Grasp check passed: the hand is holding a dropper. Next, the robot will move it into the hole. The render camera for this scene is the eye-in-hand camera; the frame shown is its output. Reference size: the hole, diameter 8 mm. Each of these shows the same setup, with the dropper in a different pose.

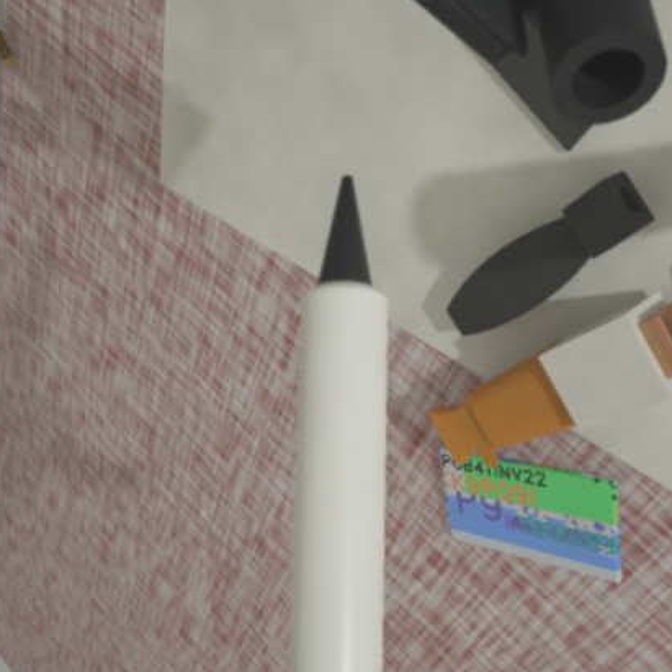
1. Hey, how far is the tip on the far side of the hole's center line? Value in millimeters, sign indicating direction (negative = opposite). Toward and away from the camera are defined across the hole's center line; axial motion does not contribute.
7.8
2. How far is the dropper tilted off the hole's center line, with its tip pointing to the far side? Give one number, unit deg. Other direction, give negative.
-20

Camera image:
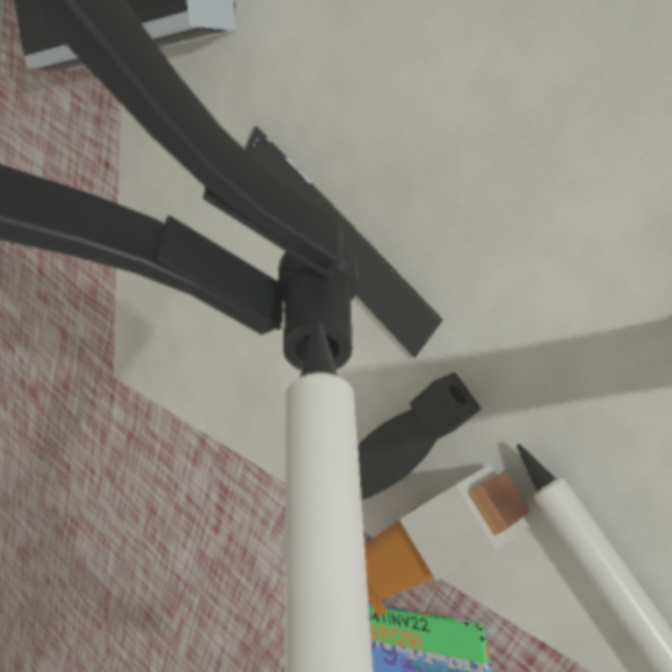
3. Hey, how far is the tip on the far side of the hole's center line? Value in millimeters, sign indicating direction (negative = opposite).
-8.5
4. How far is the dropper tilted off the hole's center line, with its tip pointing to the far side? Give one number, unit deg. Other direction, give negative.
-2

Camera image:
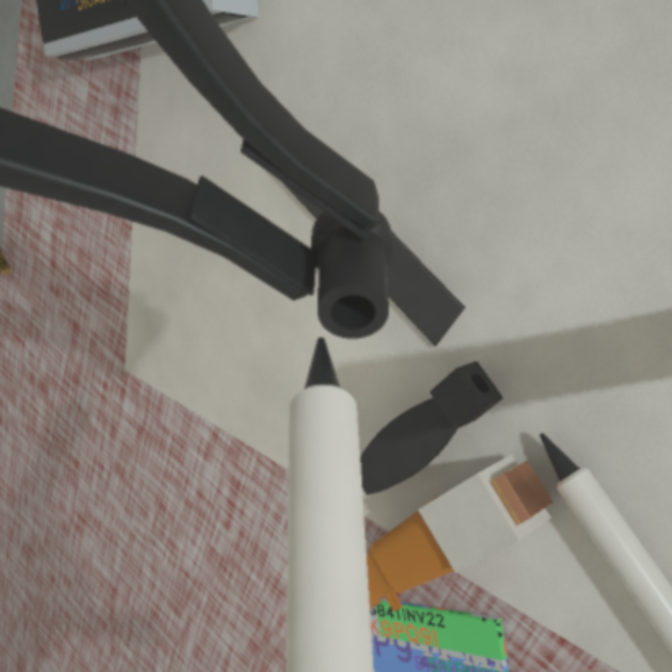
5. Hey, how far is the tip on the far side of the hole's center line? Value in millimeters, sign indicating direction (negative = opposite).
2.4
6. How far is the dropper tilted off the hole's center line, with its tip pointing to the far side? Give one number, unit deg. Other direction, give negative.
0

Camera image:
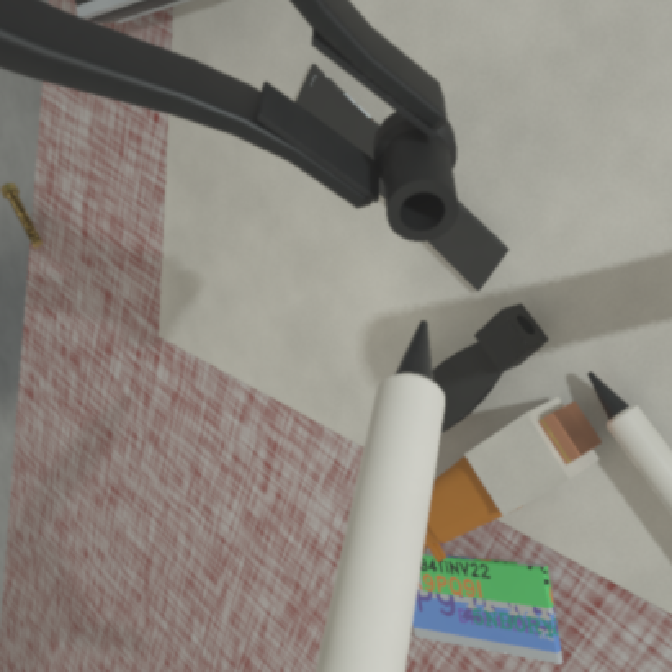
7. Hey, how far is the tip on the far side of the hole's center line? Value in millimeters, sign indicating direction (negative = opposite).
9.4
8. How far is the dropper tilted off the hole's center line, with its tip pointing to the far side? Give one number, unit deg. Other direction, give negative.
-2

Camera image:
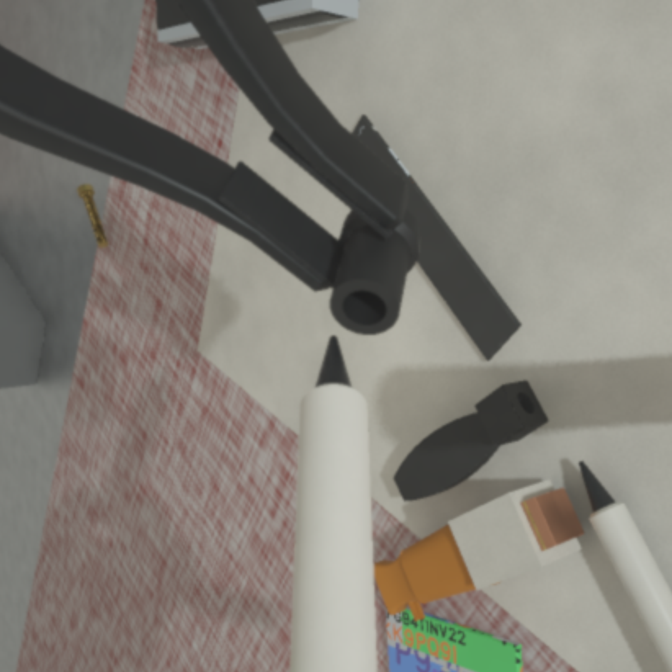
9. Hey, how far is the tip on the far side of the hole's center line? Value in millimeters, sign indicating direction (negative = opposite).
2.4

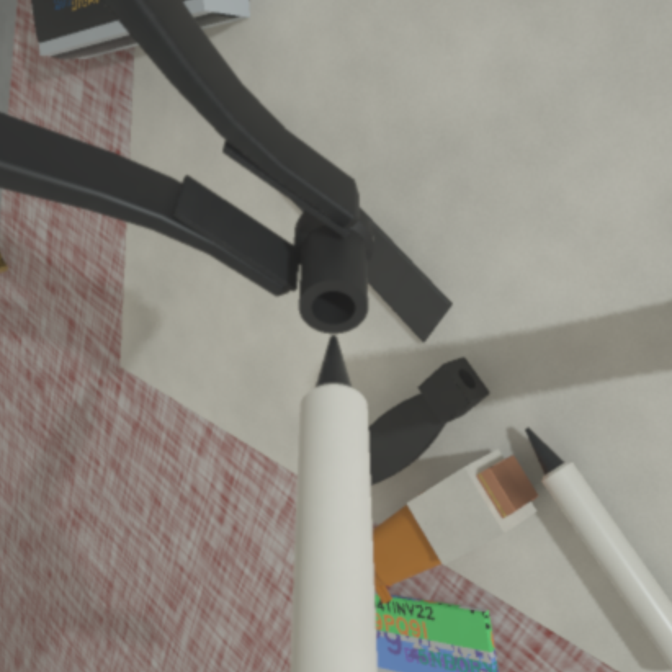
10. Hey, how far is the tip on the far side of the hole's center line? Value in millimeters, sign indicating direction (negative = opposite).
0.0
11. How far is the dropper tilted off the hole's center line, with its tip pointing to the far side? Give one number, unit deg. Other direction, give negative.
0

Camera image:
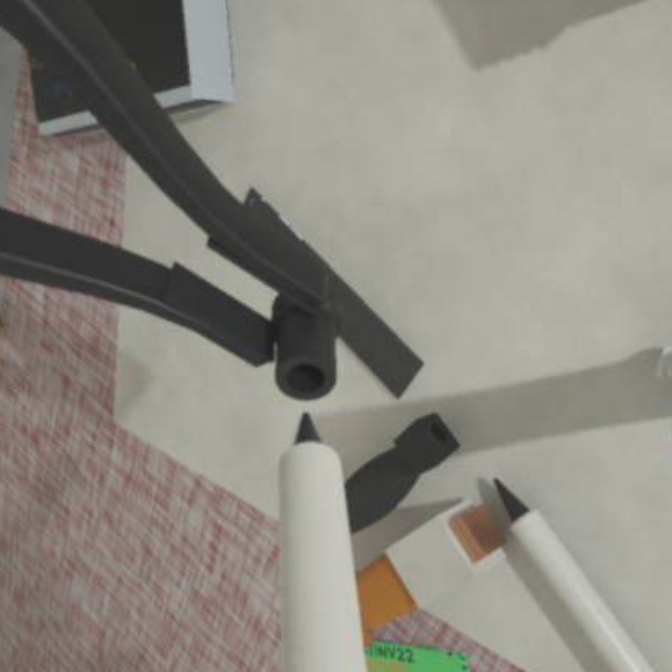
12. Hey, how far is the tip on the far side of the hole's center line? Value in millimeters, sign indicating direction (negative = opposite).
-3.6
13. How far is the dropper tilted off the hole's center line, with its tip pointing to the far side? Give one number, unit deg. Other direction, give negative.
11

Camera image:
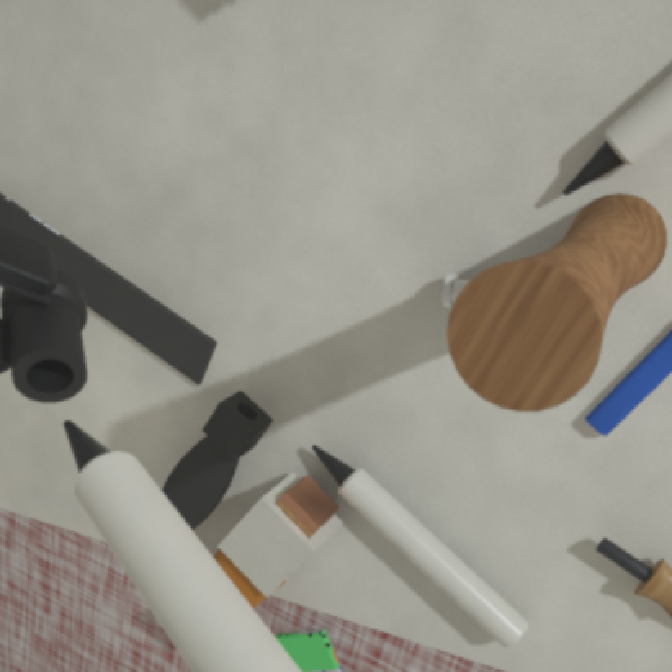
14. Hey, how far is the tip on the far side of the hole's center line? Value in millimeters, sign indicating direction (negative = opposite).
0.9
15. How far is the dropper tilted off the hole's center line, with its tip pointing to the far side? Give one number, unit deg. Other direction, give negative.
6
